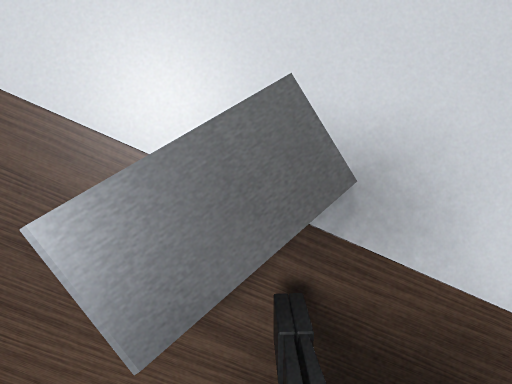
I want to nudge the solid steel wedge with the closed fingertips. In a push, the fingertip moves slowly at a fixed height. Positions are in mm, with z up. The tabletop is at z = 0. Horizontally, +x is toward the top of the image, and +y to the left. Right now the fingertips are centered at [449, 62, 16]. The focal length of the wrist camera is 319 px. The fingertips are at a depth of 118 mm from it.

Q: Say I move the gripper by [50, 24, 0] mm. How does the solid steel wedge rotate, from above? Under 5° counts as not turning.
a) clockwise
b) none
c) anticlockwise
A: c
